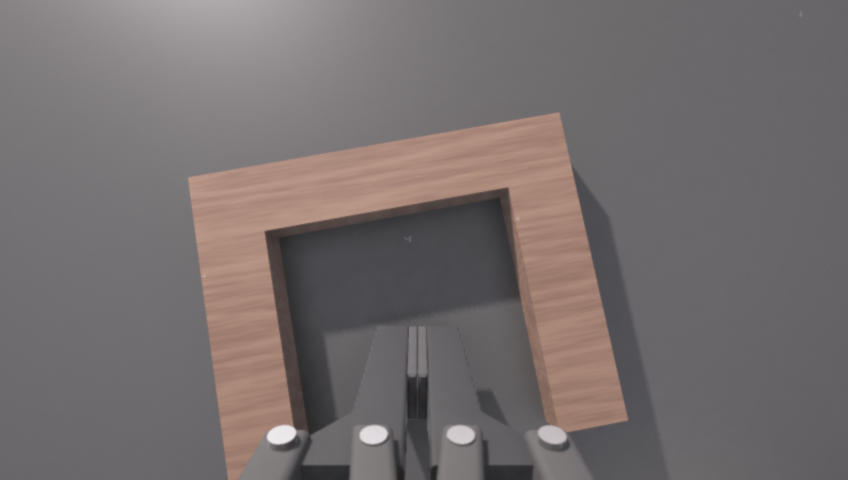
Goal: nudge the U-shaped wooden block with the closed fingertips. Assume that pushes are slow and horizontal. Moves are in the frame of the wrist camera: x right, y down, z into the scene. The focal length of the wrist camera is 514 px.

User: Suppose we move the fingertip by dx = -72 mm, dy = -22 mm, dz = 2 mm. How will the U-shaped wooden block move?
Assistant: It slides, and turns clockwise by about 20° (seen from above).
